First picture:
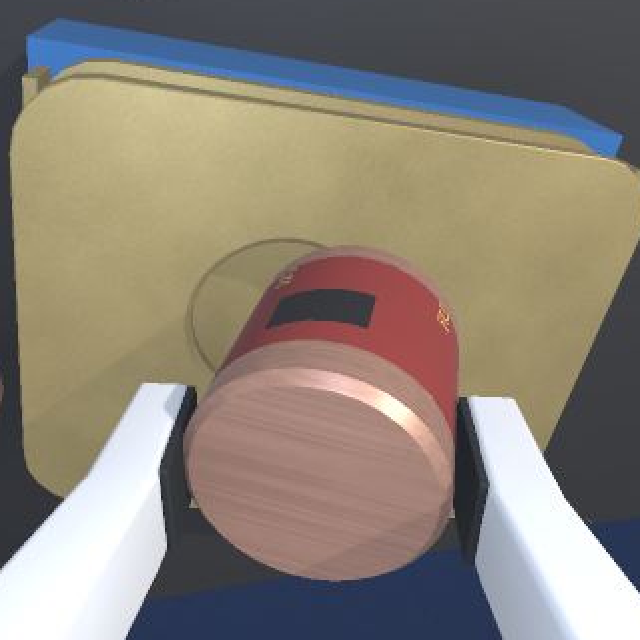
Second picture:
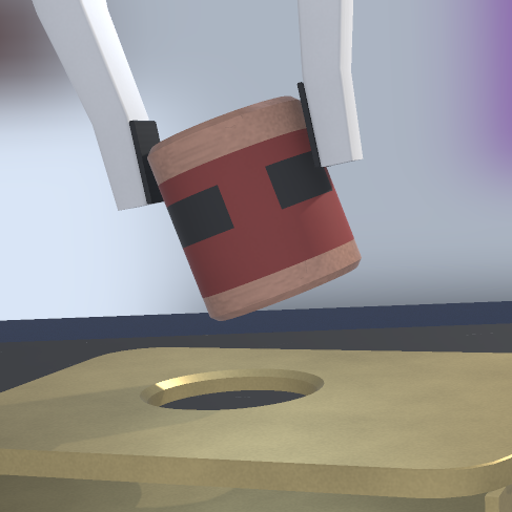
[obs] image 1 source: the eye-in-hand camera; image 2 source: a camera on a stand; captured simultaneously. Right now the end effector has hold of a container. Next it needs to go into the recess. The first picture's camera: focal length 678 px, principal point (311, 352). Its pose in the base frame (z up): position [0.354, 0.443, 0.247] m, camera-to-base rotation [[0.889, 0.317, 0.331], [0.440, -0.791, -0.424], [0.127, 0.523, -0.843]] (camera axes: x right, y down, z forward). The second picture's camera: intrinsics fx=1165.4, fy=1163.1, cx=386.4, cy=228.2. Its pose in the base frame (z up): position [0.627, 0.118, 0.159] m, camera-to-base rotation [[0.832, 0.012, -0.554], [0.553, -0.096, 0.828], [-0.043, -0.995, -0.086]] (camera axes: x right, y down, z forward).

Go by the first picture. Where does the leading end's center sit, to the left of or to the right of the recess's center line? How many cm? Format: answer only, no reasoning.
1.75 cm right

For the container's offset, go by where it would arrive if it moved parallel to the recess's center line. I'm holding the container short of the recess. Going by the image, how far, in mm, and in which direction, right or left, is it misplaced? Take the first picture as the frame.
17.5 mm, right

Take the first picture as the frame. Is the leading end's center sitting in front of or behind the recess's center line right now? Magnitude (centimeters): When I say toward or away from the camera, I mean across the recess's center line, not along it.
0.74 cm in front

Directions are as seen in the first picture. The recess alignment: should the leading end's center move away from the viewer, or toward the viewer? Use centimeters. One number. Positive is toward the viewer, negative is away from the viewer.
-0.74

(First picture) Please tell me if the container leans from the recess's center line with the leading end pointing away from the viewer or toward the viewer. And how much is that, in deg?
4.6° away

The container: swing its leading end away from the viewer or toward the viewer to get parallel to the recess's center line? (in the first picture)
Toward

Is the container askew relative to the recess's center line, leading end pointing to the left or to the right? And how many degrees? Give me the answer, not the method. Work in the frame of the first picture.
18.3° right

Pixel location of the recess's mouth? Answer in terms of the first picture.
(282, 328)

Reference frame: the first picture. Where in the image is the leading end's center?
(356, 336)

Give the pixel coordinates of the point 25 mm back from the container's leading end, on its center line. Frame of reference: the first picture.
(338, 397)

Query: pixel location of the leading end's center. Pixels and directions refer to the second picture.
(288, 293)

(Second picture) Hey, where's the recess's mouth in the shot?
(232, 387)

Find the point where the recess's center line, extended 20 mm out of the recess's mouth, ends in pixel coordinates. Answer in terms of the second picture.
(228, 319)

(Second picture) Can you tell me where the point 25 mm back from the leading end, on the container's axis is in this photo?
(257, 213)

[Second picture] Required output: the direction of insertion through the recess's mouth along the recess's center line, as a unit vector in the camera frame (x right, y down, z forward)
[0.04, 1.00, 0.09]

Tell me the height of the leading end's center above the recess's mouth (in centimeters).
2.54

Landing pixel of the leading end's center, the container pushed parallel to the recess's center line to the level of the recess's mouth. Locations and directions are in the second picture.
(293, 378)

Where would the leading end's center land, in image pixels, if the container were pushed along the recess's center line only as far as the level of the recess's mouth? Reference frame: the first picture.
(338, 288)
